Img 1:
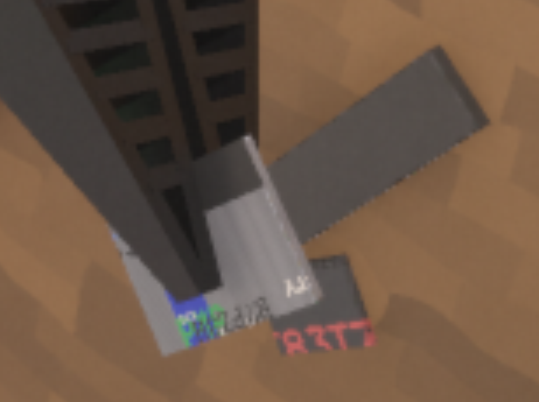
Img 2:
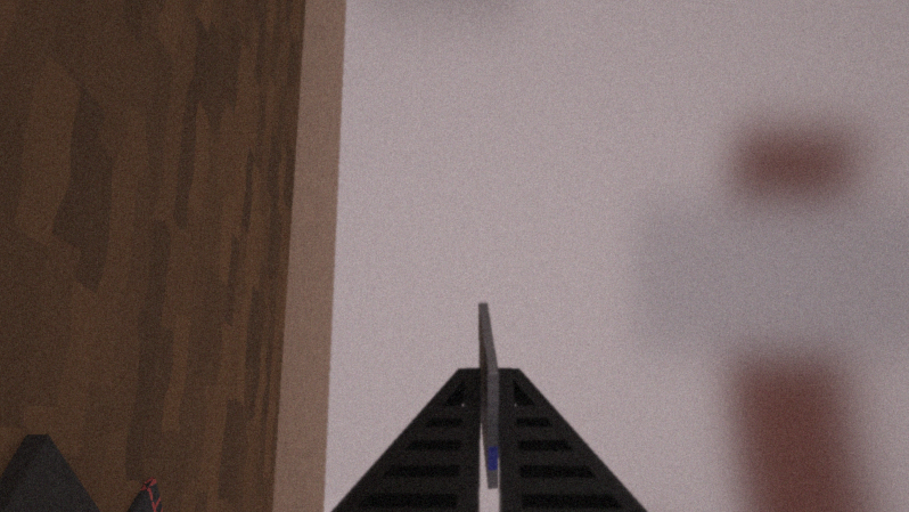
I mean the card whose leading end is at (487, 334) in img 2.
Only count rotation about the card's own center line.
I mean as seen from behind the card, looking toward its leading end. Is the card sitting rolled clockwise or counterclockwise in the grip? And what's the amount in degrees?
Clockwise, 5°

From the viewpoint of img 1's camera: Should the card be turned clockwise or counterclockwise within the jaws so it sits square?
Clockwise

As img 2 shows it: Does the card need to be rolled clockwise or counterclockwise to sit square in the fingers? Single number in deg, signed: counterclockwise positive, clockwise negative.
-5

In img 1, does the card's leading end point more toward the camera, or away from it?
Toward
